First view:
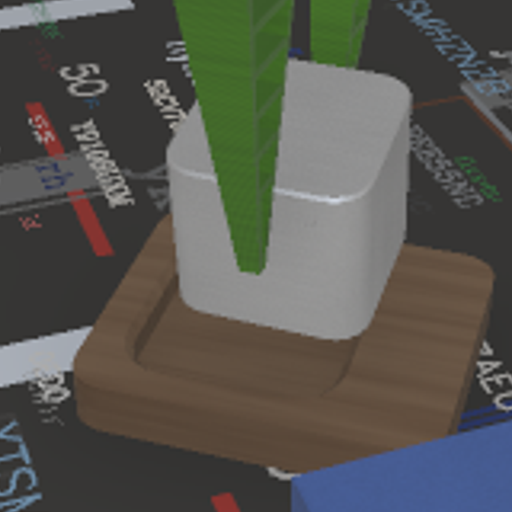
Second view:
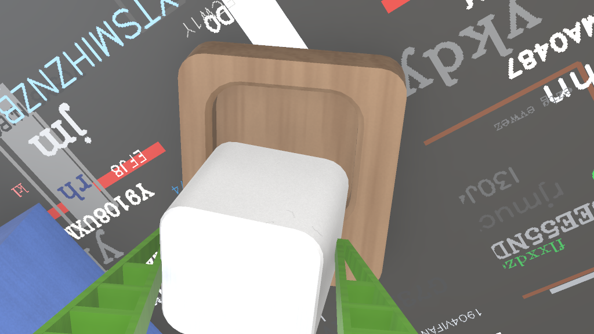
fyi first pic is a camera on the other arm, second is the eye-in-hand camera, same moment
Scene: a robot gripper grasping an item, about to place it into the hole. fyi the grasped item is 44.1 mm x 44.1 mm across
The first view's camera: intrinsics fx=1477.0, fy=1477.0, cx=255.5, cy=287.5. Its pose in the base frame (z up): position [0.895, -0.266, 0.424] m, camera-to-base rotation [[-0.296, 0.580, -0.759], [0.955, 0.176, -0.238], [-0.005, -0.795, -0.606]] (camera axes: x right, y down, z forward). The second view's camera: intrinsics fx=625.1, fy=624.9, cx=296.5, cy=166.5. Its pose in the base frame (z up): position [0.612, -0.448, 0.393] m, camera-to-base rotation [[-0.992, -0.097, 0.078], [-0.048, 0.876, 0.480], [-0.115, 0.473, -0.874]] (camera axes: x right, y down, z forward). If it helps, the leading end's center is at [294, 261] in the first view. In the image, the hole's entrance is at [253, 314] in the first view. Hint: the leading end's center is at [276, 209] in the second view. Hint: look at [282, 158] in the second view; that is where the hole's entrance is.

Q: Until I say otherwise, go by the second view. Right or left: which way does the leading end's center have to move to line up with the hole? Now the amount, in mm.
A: 3 mm left
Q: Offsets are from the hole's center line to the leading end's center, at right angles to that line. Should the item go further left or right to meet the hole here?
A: left
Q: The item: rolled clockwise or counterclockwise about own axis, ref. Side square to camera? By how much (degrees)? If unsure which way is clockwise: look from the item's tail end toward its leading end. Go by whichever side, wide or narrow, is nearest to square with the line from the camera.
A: 18 degrees counterclockwise
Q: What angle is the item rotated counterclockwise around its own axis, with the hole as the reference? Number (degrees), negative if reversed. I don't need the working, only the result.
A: -2
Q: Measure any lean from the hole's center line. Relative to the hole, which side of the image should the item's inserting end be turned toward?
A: Left
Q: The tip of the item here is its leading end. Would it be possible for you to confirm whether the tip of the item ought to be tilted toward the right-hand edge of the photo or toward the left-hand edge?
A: It ought to be tilted toward the left-hand edge.
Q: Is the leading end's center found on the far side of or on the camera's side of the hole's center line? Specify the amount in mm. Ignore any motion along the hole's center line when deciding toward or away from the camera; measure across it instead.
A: 9 mm to the far side
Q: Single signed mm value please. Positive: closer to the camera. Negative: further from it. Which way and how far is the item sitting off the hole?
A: -9
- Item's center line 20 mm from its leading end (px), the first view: [292, 194]
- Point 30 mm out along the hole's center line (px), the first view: [252, 210]
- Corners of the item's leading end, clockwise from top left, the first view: [238, 186], [409, 220], [358, 346], [173, 305]
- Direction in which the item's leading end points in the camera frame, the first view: [0.04, 0.72, 0.69]
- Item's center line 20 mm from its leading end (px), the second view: [258, 244]
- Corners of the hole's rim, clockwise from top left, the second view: [209, 84], [361, 98], [347, 226], [212, 211]
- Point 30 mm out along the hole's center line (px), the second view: [268, 205]
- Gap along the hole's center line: 17 mm
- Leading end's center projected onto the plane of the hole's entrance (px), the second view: [283, 183]
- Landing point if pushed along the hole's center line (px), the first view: [293, 320]
